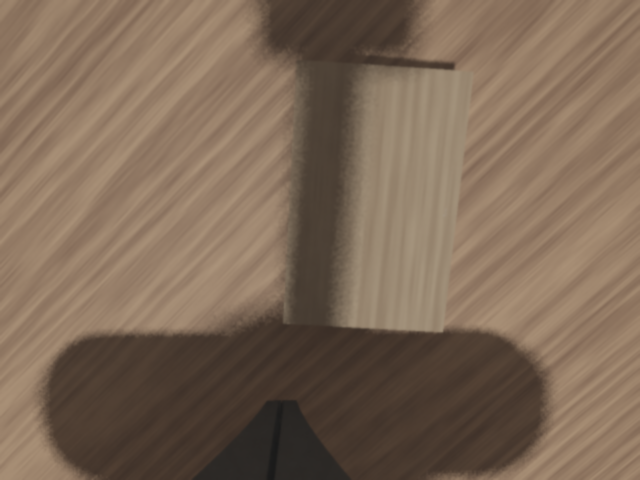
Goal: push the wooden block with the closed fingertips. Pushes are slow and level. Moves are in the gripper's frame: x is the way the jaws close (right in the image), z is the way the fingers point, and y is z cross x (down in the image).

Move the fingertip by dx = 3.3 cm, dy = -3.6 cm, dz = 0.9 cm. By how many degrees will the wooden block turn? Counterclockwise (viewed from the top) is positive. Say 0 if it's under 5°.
12
